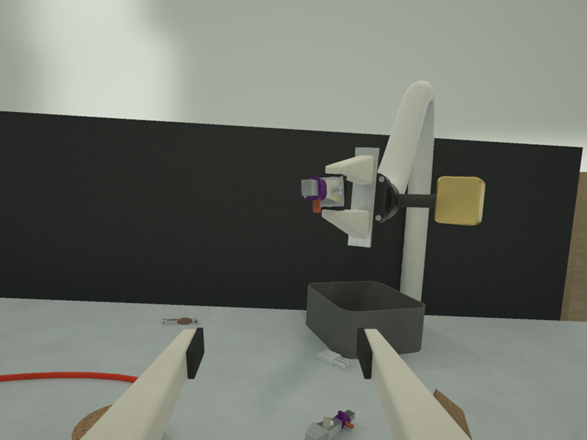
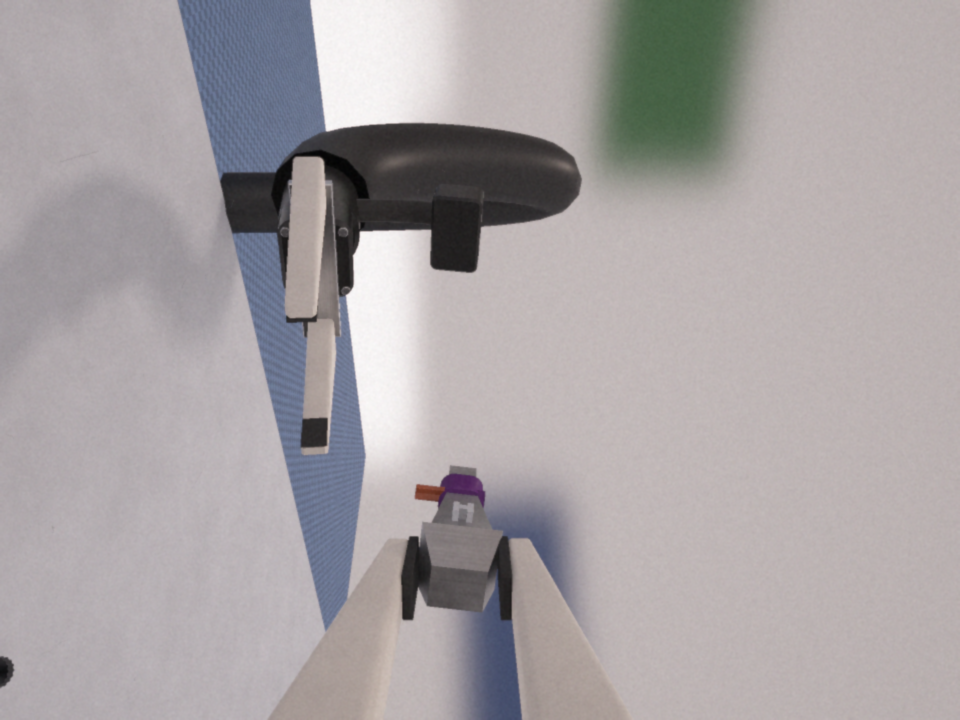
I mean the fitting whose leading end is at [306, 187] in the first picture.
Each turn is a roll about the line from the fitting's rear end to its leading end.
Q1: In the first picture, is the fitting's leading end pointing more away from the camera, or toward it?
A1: Toward

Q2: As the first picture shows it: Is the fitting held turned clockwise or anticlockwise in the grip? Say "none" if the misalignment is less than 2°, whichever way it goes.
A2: Anticlockwise

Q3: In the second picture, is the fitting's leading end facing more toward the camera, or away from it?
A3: Away

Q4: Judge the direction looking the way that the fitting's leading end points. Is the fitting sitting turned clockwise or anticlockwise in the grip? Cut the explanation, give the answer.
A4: Clockwise
